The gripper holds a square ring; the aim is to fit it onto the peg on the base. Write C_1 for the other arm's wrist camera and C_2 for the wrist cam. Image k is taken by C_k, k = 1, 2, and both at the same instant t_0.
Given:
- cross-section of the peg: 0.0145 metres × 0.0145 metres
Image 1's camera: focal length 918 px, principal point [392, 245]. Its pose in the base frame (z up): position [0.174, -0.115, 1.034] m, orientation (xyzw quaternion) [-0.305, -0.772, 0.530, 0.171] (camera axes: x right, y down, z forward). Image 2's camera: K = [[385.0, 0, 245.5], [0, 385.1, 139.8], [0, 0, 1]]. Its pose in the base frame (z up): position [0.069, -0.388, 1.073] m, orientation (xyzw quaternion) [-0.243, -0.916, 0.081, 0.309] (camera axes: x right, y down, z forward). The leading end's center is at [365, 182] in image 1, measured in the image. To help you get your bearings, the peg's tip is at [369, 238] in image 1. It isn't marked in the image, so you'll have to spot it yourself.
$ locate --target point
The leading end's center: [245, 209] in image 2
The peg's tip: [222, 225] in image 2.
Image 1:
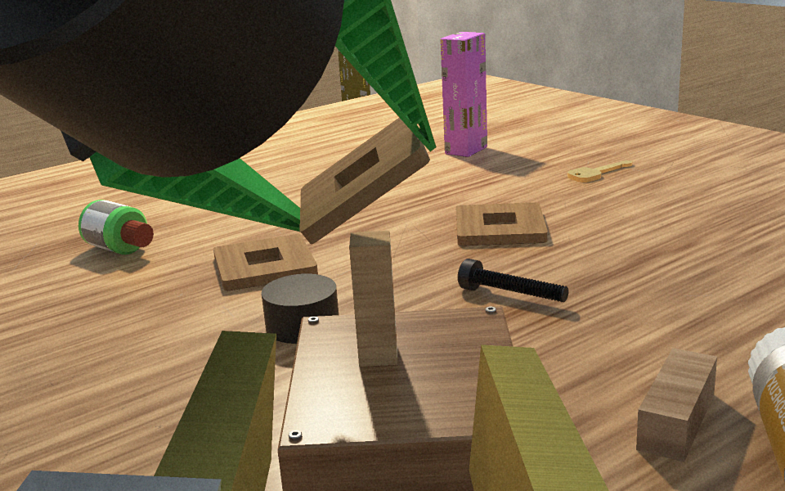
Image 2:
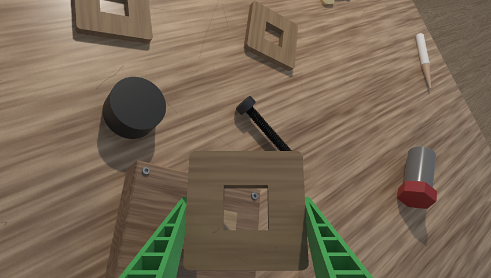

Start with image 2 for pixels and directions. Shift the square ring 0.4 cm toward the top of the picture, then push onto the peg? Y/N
No. That move goes the wrong way. Swing the square ring's back end 10° toward the bottom of the picture and 30° away from the viewer, pivoting on its leading end. Roll it 5° clockwise, as seen from its back end. Move the square ring 0.4 cm toward the bottom of the picture. Then push it straight on.
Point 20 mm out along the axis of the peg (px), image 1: [366, 186]
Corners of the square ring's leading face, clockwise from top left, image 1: [310, 199], [415, 124], [431, 161], [310, 246]
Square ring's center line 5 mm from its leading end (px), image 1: [357, 171]
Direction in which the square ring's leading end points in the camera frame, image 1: [0.57, 0.74, 0.34]
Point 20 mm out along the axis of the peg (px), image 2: [245, 219]
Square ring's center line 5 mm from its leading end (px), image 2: [245, 207]
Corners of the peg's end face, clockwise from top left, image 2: [210, 207], [237, 212], [234, 243], [207, 238]
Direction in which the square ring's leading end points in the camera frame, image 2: [0.00, 0.36, 0.93]
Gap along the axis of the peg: 2.0 cm
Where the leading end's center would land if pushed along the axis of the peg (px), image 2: [223, 216]
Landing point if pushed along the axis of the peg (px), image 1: [369, 234]

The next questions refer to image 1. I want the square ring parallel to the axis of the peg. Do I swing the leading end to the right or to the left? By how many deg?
32° left

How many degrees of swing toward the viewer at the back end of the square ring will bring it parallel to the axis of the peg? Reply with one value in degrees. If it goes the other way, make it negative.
-1

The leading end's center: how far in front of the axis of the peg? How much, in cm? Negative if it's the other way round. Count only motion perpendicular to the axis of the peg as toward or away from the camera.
-0.4

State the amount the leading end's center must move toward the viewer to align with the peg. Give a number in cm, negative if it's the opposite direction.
0.4
